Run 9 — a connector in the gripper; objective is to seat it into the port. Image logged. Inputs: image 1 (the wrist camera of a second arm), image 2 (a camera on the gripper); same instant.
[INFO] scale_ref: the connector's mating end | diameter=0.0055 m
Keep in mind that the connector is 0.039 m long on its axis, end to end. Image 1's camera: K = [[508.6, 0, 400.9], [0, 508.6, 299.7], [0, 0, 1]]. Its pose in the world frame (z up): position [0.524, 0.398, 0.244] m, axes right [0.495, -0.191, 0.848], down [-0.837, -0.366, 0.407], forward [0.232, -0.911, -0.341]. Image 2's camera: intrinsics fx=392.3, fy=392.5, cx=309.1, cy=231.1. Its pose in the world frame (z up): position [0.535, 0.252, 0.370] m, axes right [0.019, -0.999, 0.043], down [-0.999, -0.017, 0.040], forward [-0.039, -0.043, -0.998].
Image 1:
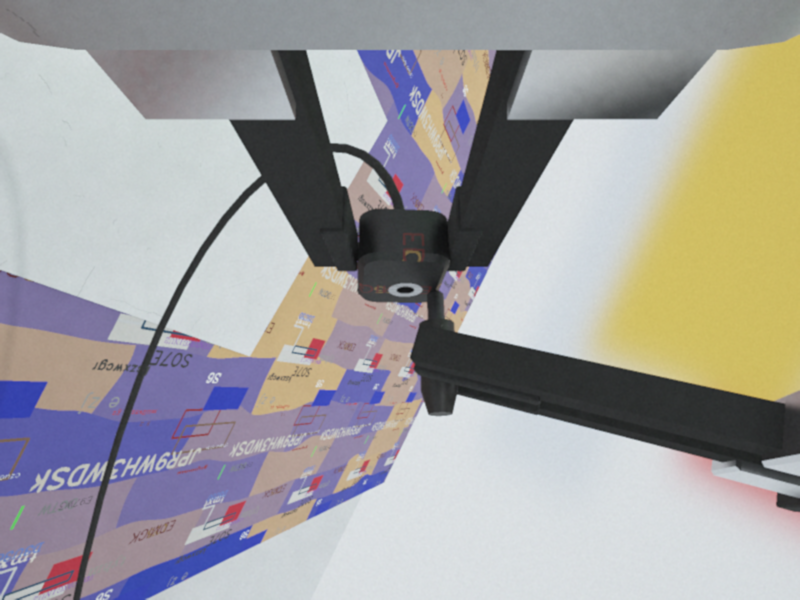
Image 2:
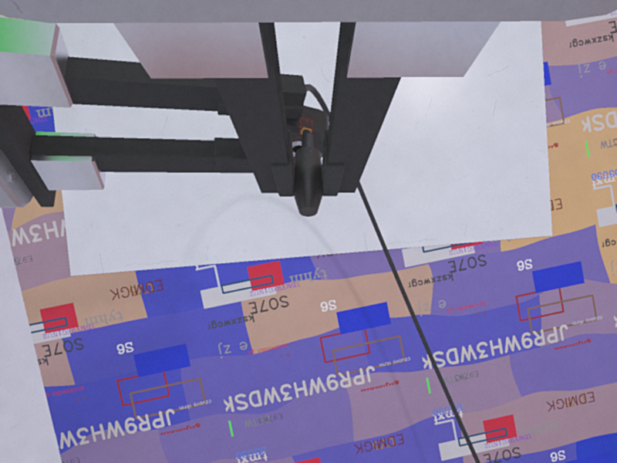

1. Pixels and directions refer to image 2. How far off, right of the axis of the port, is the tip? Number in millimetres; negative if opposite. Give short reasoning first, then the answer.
Tip at (307, 136), port at (298, 149)
Gap along the axis ≈ 0.2 mm
Pushed straight in, it lands at (307, 135)
Its miss has a component of 9.2 px right
Scale that way ≈ 2.22 px/mm
Offset = 9.2 / 2.22 = 4.1 mm
So: 4.1
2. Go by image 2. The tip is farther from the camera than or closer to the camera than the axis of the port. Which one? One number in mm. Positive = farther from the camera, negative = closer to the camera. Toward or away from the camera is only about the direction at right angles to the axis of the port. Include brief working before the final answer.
Image 2: tip at (307, 136), port at (298, 149)
Image 1: tip at (435, 292), port at (405, 290)
Let g be the gap along the axis, d the offset away from image 2's camera, and s the offset to the right in image 2
s ≈ 4.1 mm
In image 2 it looks -5.8 mm out along the axis: 0.76 g + 0.65 d - 0.01 s = -5.8
In image 1 it looks 9.7 mm across the axis (right is positive): -0.98 d + 0.21 s = 9.7
Solving: g = 0.1 mm, d = -9.0 mm
So: -9.0
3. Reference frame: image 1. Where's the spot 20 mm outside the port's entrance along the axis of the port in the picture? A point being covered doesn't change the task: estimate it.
(406, 349)
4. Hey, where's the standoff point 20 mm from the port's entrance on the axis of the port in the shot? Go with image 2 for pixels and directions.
(298, 184)
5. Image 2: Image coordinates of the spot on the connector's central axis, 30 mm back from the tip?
(308, 192)
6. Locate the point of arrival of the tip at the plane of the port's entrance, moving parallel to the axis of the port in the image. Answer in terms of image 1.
(435, 292)
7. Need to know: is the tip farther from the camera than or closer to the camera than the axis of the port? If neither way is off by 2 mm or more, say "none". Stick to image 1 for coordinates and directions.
farther
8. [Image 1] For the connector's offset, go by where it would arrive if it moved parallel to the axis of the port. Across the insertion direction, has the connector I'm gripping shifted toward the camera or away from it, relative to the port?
It has shifted away from the camera.
